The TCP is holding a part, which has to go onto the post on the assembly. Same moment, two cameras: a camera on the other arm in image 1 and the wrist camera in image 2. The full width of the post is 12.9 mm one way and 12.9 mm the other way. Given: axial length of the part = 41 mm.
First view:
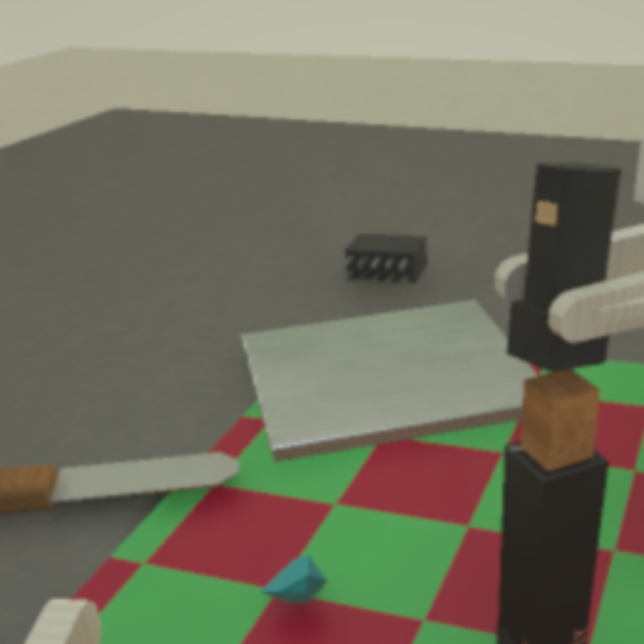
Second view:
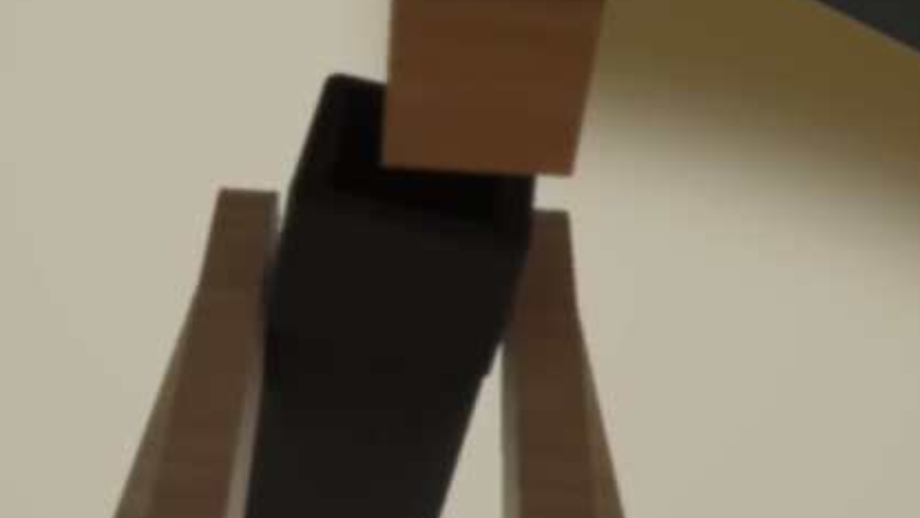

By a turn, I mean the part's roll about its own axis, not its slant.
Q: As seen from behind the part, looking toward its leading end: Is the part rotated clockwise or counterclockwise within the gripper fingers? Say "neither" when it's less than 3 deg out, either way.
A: counterclockwise
